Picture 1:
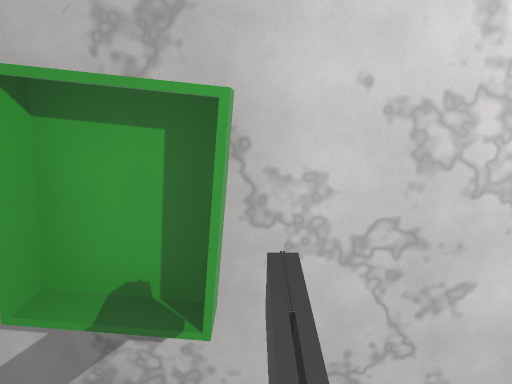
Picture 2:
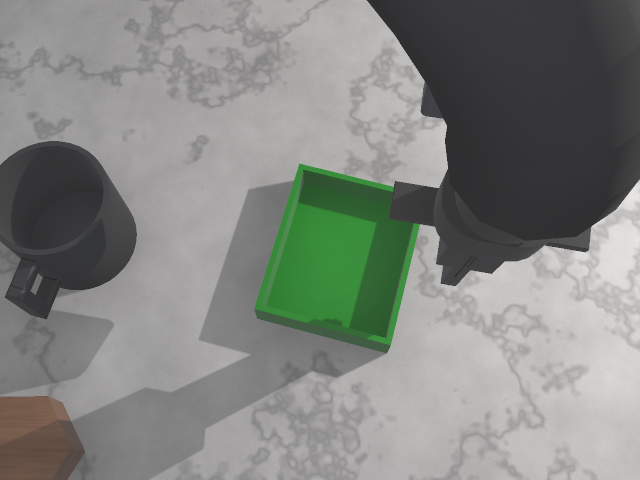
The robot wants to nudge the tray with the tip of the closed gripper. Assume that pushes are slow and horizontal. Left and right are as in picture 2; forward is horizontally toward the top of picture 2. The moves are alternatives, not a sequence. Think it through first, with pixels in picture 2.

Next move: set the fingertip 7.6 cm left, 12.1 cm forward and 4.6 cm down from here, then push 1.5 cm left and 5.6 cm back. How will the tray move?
Center of mass: [342, 258]
Path: [331, 135] to [311, 203]
Looking along the push, its line passes 3.3 cm right of the center of mass.
Pushing on the right turns it counterclockwise.
Answer: It slides, and turns counterclockwise by about 15° (seen from above).

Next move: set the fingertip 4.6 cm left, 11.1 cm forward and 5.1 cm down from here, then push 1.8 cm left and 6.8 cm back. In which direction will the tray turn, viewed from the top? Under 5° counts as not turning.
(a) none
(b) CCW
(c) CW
Center of mass: [342, 258]
Path: [370, 150] to [348, 233]
Looking along the push, its line passes 0.1 cm right of the center of mass.
That leaves almost no lever to turn it.
Answer: a
